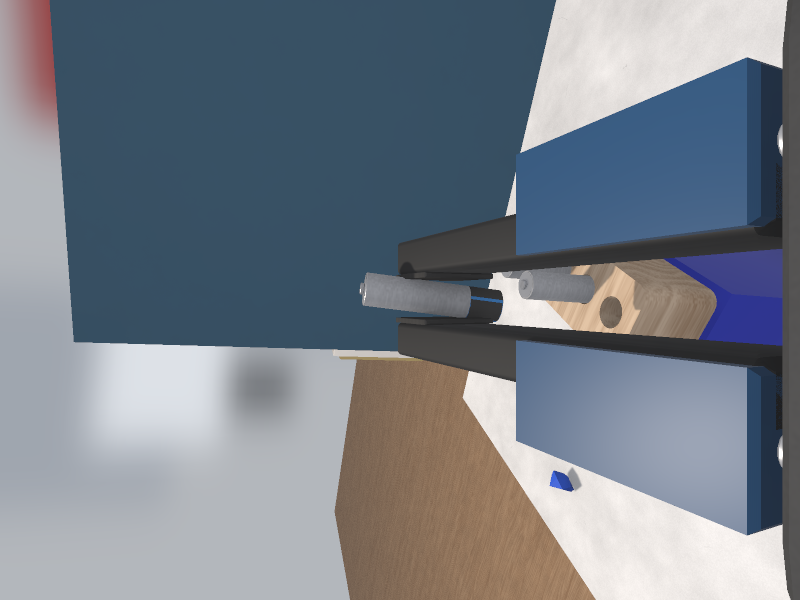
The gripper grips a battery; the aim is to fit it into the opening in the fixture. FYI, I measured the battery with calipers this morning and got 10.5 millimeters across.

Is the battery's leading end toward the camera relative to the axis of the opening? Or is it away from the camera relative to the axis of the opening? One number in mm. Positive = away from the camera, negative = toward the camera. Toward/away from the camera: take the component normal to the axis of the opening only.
-0.3
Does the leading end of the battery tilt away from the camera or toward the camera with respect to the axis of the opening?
Toward
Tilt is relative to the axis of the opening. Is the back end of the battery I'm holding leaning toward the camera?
No.
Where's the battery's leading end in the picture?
(498, 306)
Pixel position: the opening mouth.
(610, 312)
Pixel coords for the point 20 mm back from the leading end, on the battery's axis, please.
(438, 298)
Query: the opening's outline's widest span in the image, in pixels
32 px
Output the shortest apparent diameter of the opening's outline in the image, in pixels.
22 px
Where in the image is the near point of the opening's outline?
(622, 312)
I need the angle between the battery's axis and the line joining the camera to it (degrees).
71.5 degrees
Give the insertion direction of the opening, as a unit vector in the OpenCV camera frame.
[0.96, 0.06, 0.29]
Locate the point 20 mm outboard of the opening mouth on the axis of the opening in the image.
(561, 309)
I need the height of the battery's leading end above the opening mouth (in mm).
44.2 mm
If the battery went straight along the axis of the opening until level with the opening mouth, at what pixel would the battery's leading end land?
(611, 312)
